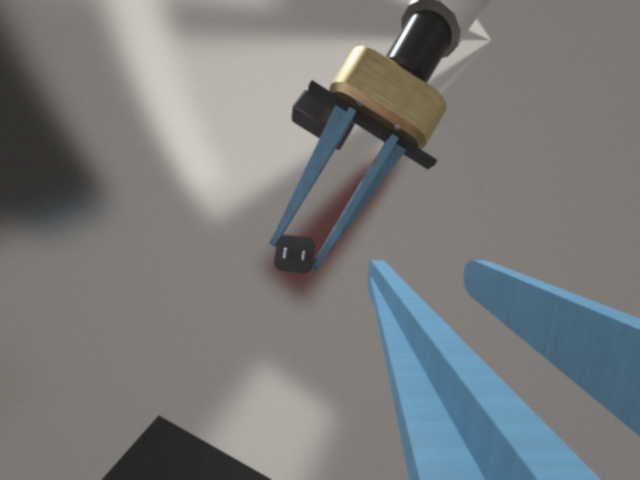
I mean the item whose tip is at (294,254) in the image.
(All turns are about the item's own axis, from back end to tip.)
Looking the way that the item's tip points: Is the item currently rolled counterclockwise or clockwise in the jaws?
clockwise
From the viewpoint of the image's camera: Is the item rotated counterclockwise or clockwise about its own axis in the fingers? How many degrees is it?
counterclockwise, 24°
